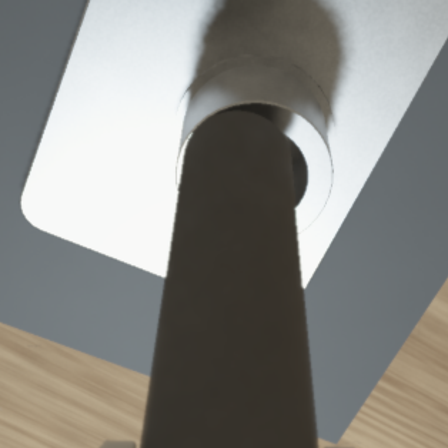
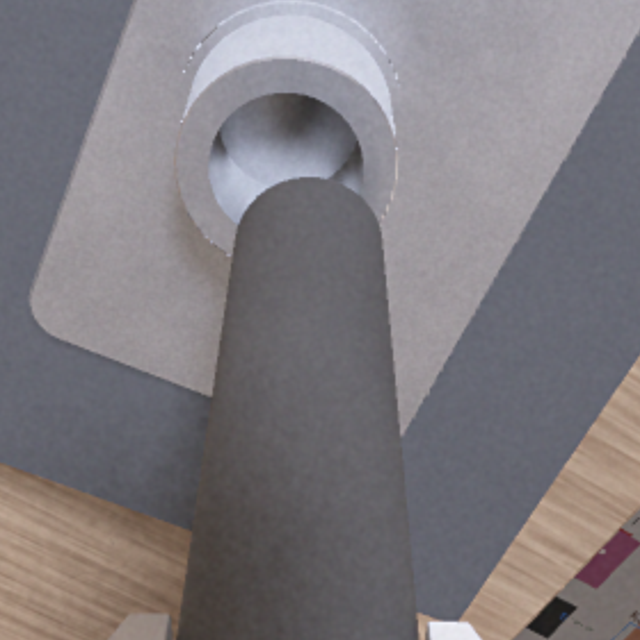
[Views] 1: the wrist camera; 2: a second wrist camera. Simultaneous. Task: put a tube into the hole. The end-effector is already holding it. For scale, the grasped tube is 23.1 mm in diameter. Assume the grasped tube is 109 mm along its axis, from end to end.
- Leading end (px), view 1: (237, 163)
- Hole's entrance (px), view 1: (254, 178)
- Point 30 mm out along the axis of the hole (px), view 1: (254, 240)
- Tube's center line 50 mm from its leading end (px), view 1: (233, 283)
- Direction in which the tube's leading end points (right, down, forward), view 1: [0.03, -0.56, 0.83]
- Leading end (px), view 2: (308, 247)
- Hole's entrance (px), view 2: (285, 169)
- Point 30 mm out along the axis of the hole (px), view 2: (280, 245)
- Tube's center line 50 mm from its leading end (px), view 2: (304, 410)
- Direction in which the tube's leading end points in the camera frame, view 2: [0.03, -0.56, 0.83]
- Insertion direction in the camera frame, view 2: [0.03, -0.56, 0.83]
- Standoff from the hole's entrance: 0.0115 m
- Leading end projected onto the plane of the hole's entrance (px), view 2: (309, 219)
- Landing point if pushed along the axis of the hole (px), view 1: (237, 142)
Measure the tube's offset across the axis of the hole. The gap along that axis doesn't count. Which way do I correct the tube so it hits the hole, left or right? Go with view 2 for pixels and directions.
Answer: left
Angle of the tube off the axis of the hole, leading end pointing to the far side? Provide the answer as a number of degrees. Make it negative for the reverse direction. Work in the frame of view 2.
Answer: 0
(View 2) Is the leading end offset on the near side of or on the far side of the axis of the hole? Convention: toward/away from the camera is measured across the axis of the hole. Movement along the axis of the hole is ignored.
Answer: Far side
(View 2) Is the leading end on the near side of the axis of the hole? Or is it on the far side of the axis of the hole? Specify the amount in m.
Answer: Far side, 0.0082 m
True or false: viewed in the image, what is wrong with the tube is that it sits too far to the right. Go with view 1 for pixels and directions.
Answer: False
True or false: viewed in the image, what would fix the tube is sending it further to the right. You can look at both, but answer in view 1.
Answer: True
